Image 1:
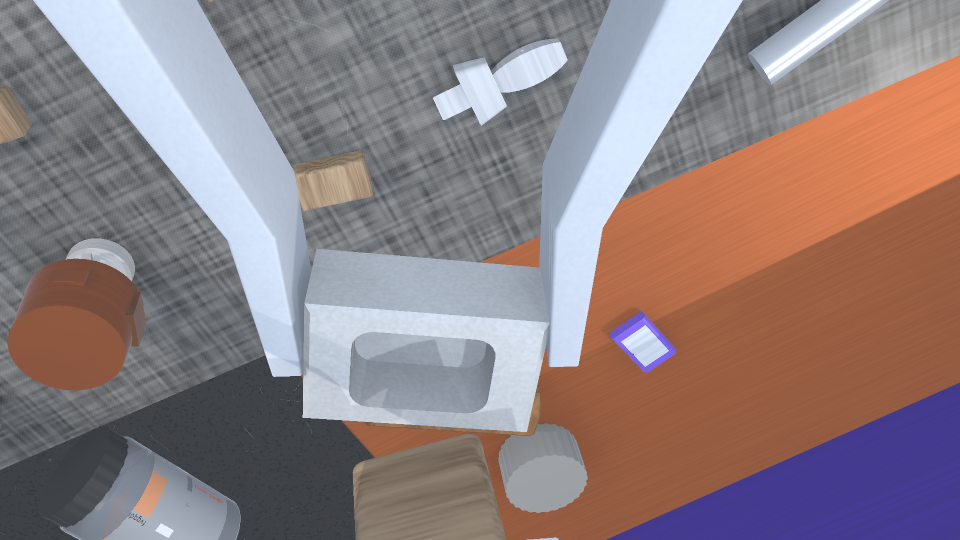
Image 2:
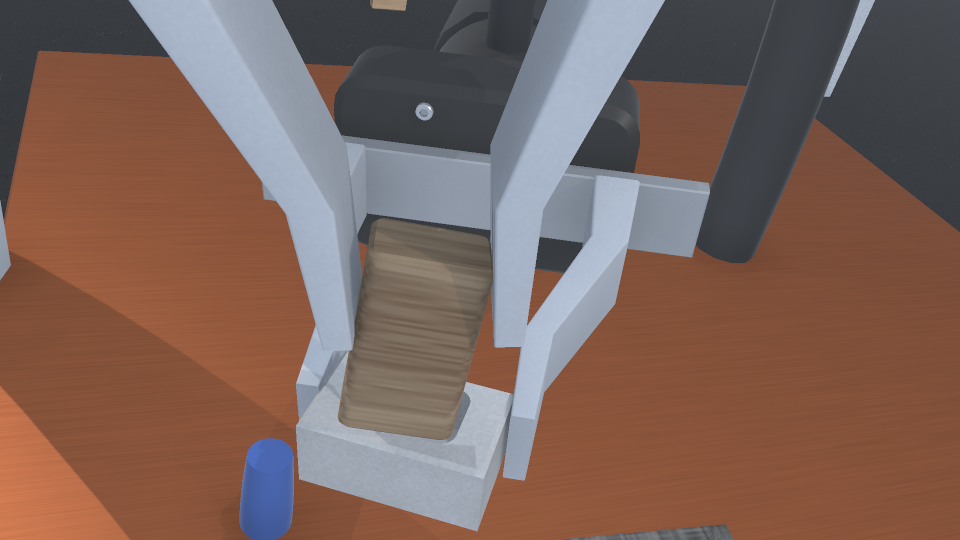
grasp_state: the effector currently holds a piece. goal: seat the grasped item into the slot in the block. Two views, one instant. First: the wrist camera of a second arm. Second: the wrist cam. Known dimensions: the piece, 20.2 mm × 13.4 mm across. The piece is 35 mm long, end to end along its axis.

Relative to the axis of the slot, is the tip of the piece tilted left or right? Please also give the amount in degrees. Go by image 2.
left, 8°
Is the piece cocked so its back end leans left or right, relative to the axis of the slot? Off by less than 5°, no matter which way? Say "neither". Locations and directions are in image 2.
right
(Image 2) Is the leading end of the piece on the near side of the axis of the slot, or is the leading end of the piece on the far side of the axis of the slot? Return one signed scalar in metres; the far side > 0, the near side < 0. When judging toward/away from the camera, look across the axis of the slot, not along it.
-0.012
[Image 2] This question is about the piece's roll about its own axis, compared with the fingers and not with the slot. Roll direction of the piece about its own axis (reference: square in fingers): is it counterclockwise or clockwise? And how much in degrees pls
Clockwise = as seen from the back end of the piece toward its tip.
counterclockwise, 1°
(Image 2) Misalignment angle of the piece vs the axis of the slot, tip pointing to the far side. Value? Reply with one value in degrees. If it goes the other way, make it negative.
-5
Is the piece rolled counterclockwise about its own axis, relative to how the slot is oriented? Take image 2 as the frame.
yes
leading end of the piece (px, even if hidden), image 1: [423, 476]
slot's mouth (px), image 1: [421, 374]
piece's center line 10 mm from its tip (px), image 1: [430, 522]
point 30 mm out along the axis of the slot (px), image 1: [417, 529]
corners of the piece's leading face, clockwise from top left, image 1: [355, 463], [473, 432], [487, 488], [375, 518]
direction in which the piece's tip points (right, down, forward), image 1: [-0.16, -0.45, 0.88]
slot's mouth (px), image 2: [409, 405]
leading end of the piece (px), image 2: [395, 411]
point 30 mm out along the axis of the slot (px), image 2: [414, 282]
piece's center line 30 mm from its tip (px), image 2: [427, 269]
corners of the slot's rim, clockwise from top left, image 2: [371, 366], [474, 393], [451, 447], [340, 417]
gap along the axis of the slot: 0.010 m
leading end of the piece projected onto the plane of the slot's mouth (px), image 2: [394, 450]
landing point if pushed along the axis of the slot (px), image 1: [424, 430]
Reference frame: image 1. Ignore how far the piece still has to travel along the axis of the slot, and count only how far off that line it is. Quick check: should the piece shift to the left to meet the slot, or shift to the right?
It should shift to the left.
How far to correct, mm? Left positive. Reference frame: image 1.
1 mm
